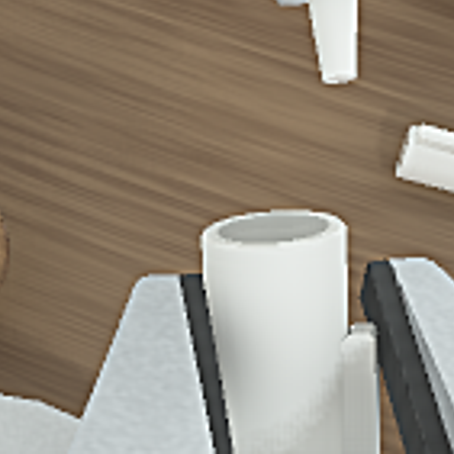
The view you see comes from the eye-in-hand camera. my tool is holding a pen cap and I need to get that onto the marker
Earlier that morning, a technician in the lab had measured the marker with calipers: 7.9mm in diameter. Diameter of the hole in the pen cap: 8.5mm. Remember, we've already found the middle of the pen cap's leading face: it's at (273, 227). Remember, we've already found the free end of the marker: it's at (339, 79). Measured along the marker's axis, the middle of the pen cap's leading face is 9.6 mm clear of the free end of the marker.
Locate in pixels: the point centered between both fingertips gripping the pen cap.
(282, 284)
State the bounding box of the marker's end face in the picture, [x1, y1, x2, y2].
[323, 75, 355, 83]
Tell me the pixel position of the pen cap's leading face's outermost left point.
(201, 231)
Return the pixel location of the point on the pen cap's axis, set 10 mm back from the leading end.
(277, 349)
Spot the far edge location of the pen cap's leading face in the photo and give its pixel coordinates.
(275, 210)
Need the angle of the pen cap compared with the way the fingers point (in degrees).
62
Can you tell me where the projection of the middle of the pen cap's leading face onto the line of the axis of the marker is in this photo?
(348, 208)
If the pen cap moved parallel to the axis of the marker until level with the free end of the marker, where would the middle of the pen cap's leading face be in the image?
(267, 107)
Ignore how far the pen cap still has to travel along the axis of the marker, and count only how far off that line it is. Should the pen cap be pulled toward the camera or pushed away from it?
pulled
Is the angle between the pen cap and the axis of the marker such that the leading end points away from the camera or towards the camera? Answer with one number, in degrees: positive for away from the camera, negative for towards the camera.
-22
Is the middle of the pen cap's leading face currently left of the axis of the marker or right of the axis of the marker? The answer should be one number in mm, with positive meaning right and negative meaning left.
-5
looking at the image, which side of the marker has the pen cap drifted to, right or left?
left
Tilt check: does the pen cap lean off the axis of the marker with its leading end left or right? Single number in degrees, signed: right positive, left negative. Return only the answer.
1
